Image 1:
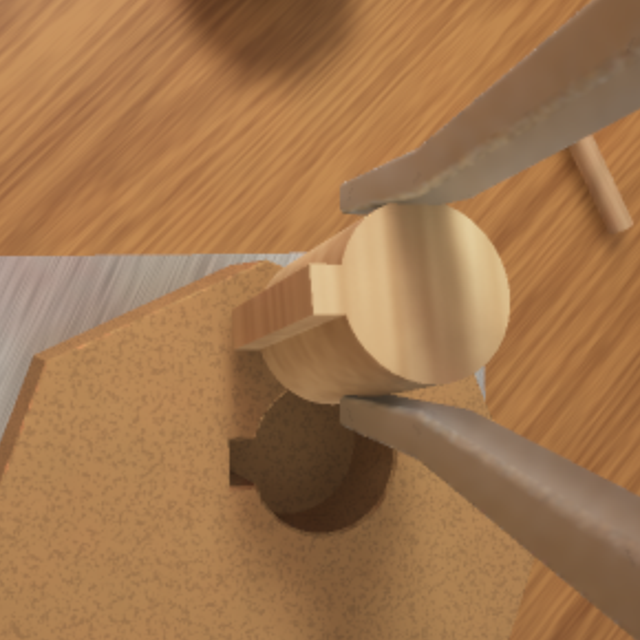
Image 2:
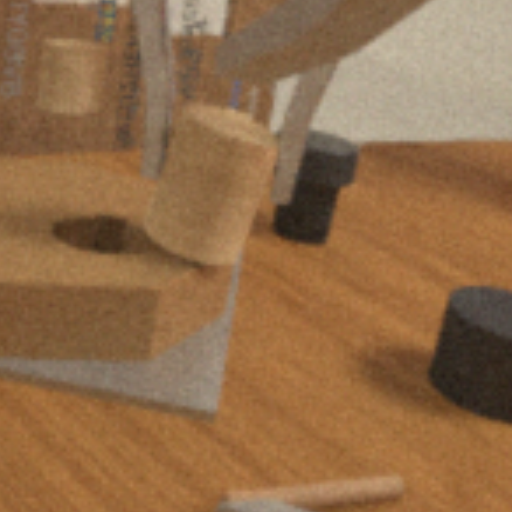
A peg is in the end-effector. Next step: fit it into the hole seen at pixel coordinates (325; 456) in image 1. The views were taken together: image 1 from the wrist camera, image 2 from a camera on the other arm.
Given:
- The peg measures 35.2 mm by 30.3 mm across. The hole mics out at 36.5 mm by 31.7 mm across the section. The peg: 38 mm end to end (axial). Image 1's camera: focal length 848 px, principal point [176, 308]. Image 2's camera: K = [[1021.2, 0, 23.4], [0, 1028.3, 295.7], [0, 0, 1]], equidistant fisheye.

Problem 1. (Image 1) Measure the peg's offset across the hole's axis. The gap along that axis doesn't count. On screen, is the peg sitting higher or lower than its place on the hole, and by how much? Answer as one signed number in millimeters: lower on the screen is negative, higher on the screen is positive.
+25.4 mm

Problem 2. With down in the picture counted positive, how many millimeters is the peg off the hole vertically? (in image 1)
-25.4 mm

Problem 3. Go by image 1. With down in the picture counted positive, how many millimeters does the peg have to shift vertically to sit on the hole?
25.4 mm

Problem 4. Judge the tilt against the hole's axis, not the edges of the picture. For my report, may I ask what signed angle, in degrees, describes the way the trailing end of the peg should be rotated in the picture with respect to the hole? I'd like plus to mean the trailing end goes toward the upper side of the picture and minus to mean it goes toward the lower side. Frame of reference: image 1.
-11°

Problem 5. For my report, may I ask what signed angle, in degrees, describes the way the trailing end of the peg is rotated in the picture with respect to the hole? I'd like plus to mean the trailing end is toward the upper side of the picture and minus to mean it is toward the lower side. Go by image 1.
+11°

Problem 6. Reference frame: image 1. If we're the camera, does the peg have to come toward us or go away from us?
away from us

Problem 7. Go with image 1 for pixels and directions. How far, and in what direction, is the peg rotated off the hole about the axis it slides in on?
2 degrees clockwise

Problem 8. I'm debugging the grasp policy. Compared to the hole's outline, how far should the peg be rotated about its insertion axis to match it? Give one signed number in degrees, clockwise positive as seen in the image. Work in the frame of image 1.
-2°

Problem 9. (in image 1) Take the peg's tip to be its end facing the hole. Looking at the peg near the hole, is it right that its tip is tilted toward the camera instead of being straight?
No

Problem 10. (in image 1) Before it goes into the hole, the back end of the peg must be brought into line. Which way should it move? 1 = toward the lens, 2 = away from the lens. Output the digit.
2

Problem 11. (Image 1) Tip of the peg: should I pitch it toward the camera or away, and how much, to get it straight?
Toward, 3°
